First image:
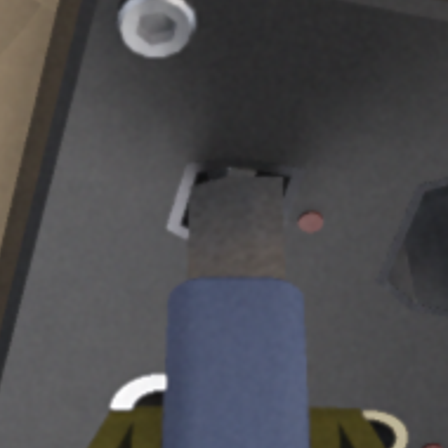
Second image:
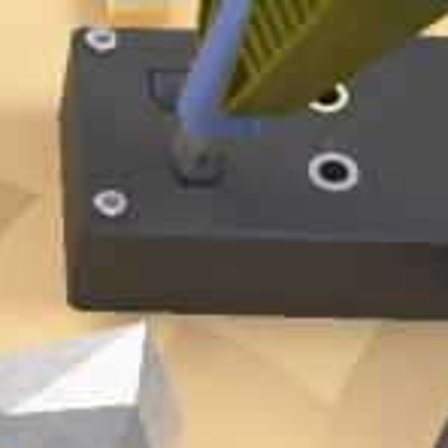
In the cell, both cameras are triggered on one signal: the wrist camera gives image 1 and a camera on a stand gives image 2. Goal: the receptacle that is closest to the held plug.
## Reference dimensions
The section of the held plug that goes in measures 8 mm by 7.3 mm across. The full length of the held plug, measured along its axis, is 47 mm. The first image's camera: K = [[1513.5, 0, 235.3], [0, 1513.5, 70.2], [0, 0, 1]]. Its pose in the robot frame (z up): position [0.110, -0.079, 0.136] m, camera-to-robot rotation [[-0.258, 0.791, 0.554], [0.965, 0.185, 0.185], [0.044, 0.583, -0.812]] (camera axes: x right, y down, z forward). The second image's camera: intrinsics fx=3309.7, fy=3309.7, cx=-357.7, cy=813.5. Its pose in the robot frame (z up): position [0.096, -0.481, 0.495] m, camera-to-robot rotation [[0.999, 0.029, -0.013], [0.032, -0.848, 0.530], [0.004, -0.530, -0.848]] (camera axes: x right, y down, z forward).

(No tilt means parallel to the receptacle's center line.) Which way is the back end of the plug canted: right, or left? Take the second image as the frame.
It's canted right.
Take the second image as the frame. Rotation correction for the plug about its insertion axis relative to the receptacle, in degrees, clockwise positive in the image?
+15
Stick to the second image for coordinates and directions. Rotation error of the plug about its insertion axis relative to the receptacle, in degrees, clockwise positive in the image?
-15
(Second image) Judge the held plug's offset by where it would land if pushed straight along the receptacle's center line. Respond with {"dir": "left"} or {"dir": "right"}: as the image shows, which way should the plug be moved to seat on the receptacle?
{"dir": "right"}
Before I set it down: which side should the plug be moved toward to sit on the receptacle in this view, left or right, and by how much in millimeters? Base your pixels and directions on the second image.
Right, 0.6 millimeters
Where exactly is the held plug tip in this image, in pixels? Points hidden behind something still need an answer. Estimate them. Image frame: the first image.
(235, 207)
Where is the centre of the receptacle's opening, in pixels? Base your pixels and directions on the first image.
(233, 206)
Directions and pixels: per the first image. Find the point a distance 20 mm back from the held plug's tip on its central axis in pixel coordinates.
(235, 425)
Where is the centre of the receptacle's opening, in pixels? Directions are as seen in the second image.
(198, 168)
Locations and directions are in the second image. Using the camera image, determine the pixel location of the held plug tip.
(195, 164)
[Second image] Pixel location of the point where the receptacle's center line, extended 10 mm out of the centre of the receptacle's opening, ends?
(206, 129)
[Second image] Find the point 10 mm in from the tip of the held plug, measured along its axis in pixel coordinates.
(213, 127)
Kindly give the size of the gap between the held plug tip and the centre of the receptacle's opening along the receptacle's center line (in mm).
0.8 mm
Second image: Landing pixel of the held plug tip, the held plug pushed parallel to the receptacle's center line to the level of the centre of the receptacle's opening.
(195, 168)
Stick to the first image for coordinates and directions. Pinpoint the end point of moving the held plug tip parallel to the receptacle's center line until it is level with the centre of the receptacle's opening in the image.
(235, 200)
